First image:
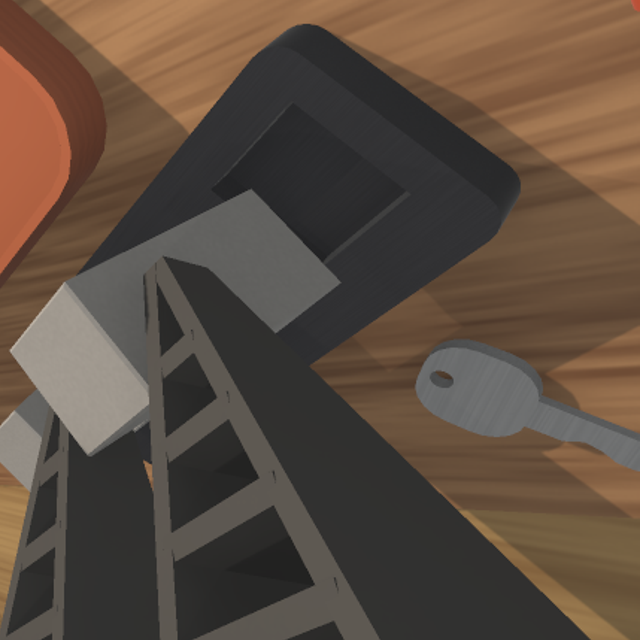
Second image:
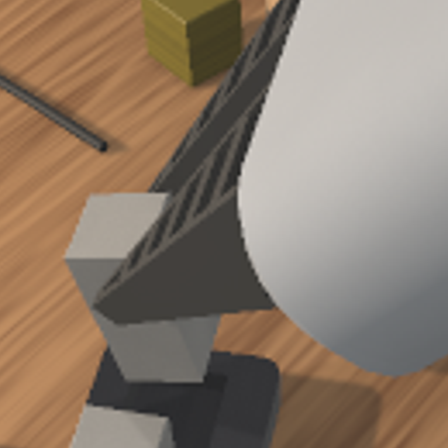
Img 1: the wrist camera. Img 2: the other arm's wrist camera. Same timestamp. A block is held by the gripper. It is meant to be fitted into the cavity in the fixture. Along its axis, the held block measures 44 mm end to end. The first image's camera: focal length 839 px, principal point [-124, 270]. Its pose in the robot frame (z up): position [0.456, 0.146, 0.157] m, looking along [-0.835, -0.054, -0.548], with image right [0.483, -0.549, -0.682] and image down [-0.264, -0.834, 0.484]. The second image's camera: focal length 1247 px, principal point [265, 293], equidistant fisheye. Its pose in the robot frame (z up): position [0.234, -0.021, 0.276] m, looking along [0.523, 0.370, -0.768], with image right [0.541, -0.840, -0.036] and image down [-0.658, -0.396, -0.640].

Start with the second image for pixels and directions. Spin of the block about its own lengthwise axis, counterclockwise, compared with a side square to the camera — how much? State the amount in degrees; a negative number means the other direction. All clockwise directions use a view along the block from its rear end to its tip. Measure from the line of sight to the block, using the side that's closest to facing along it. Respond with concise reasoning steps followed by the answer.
Across its tip, its midline runs from [138, 349] to [210, 351]
Square to the camera, that would run from [139, 366] to [209, 334]
So it's rolled about 33° clockwise
Final answer: -33

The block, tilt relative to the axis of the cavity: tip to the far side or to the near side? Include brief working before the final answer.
Tip at [174, 350]
30 mm back along its center line: [136, 267]
If it were straight, that would be at [161, 269]
The difference has a component of 7.6 px to the far side
At about 3.33 px/mm, that's 7.6 / 3.33 = 2.3 mm
Its rear end leans asin(2.3 / 30) = 4° that way, so its tip points to the near side
Final answer: Near side

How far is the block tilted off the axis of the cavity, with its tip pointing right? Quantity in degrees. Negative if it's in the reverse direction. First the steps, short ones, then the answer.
Tip at [174, 350]
30 mm back along its center line: [136, 267]
If it were straight, that would be at [161, 269]
The difference has a component of 24.3 px left
At about 4.45 px/mm, that's 24.3 / 4.45 = 5.5 mm
Its rear end leans asin(5.5 / 30) = 11° that way, so its tip points right
Final answer: +11

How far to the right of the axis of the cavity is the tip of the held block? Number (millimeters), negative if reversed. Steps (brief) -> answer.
Tip at [174, 350], cavity at [171, 406]
Gap along the axis ≈ 24.7 mm
Pushed straight in, it lands at [183, 408]
Its miss has a component of 11.5 px right
Scale that way ≈ 3.87 px/mm
Offset = 11.5 / 3.87 = 3.0 mm
Final answer: +3.0

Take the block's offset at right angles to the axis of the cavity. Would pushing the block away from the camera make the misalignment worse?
No

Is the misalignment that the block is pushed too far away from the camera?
No
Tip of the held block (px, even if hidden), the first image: [258, 268]
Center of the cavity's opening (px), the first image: [302, 191]
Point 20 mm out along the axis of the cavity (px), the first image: [254, 242]
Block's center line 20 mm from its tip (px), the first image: [183, 311]
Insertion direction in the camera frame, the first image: [0.68, -0.48, 0.55]
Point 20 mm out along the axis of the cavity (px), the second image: [163, 360]
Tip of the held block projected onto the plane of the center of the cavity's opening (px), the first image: [316, 202]
